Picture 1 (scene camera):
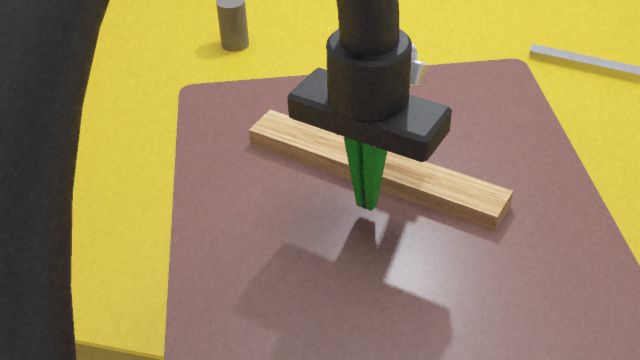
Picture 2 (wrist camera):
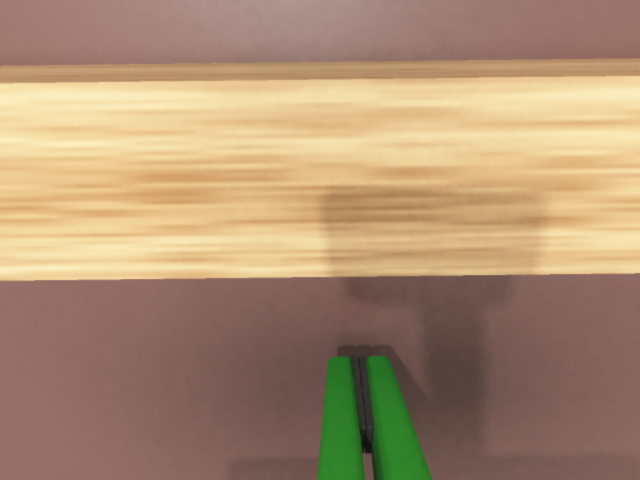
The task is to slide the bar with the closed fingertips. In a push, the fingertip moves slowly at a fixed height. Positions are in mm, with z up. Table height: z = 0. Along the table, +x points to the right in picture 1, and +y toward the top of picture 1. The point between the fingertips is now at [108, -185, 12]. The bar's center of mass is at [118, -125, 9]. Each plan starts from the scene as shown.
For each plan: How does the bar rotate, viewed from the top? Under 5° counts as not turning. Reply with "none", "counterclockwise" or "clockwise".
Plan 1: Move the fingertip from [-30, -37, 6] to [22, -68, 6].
none
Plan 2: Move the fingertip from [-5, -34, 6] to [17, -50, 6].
none
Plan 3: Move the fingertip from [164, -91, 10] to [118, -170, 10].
clockwise
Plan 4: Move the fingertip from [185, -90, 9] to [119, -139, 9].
clockwise
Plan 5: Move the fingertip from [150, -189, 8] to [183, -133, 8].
counterclockwise
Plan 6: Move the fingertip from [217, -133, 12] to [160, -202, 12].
clockwise
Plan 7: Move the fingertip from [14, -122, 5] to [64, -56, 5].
clockwise
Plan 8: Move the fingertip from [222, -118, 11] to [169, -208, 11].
clockwise
